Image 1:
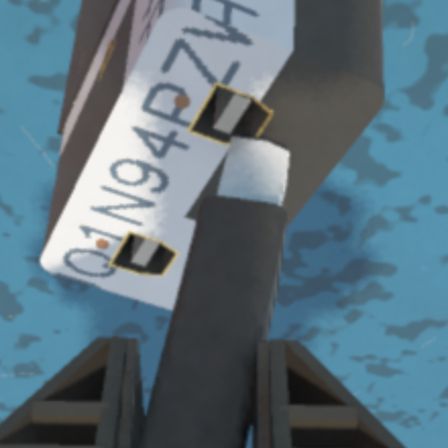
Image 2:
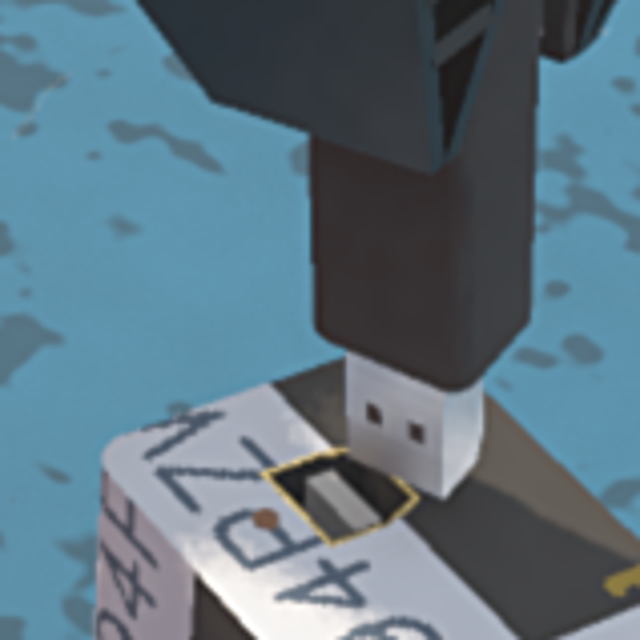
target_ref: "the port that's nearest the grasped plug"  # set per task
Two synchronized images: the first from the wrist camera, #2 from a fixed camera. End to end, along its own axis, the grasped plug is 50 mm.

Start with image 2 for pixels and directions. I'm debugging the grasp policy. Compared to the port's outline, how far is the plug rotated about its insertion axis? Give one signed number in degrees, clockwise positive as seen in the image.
-23.6°
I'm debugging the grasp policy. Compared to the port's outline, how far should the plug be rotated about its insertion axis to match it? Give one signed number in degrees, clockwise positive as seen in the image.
23.6°
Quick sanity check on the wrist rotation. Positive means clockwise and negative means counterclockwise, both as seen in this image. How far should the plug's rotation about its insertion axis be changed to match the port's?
23.6°
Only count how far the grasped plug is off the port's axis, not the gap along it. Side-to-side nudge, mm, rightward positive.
-5.2 mm
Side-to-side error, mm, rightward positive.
5.2 mm
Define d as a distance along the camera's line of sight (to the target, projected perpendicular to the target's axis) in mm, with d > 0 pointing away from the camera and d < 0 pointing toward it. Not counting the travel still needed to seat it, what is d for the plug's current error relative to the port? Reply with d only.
1.5
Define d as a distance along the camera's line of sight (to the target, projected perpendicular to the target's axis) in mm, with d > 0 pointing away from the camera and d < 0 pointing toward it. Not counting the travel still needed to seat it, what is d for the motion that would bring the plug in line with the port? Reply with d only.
-1.5
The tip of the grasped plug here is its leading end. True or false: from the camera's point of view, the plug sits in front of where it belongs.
False
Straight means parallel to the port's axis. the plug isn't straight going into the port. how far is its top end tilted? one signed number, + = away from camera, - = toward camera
-5.5°
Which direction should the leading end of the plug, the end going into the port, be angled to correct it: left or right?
left
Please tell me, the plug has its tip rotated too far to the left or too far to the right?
Too far to the right.
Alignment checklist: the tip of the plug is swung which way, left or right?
right
